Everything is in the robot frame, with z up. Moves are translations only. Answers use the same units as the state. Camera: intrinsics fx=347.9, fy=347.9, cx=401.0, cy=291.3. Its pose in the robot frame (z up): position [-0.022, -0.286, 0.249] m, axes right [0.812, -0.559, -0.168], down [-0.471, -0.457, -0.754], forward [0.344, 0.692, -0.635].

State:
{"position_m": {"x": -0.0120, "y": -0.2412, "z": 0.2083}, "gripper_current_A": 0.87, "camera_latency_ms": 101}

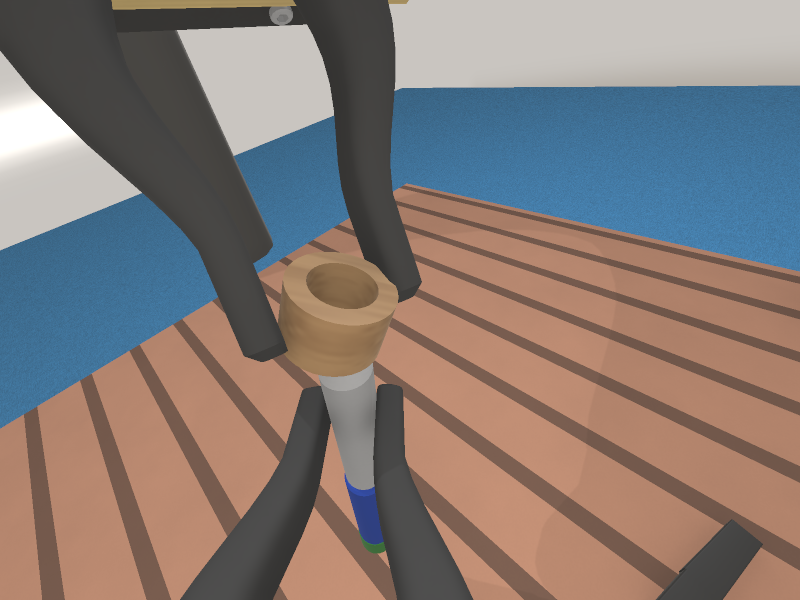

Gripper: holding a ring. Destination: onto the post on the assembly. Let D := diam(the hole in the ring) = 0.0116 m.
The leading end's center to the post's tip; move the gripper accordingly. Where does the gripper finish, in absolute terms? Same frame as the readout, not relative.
{"x": -0.0113, "y": -0.2400, "z": 0.1993}

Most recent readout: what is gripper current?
0.87 A

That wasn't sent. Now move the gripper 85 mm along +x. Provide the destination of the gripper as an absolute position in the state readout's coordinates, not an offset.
{"x": 0.0730, "y": -0.2412, "z": 0.2083}
